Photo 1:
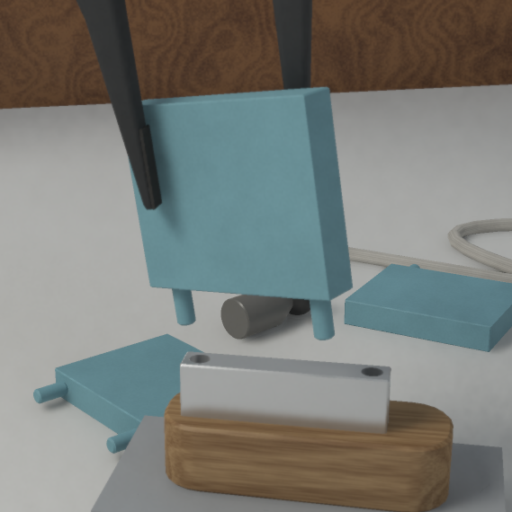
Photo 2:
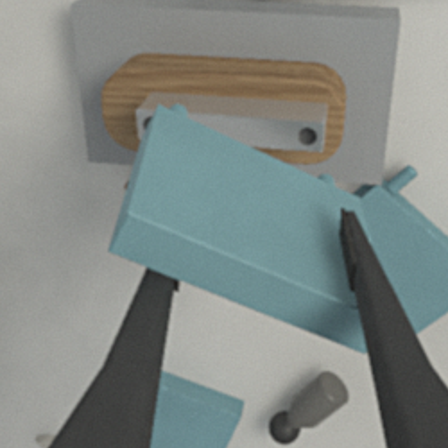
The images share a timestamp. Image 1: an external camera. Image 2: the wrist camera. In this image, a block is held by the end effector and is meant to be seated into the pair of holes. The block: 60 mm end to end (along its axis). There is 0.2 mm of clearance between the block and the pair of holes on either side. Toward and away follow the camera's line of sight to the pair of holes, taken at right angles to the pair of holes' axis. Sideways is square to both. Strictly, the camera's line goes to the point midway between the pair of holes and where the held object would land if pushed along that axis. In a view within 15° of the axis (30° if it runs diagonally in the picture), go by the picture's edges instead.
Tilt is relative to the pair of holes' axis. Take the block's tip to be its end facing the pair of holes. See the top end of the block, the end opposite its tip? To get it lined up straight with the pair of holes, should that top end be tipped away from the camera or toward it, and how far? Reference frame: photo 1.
Toward the camera, 4 degrees.
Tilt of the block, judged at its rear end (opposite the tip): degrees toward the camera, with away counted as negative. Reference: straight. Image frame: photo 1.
-4°
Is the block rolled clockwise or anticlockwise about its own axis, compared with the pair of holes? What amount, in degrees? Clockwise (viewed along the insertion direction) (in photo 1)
27 degrees clockwise
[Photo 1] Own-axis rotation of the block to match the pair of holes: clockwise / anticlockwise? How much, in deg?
27 degrees anticlockwise
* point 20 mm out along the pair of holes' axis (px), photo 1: (285, 293)
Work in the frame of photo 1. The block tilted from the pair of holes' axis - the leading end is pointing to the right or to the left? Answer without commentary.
right
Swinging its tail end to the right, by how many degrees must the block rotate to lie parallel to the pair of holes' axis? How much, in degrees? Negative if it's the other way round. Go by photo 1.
+8
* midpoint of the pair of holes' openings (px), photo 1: (284, 365)
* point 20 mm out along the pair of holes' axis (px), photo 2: (214, 160)
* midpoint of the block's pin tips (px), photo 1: (252, 330)
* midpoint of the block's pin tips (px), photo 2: (253, 147)
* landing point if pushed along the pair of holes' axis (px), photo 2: (258, 134)
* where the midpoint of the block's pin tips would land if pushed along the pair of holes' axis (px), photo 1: (252, 362)
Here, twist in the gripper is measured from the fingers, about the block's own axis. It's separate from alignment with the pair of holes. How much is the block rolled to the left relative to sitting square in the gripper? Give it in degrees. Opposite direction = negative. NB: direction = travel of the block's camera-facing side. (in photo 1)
+28
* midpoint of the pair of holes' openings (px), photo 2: (228, 131)
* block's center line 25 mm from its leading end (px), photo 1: (238, 237)
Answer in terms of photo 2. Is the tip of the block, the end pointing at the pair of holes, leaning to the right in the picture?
No
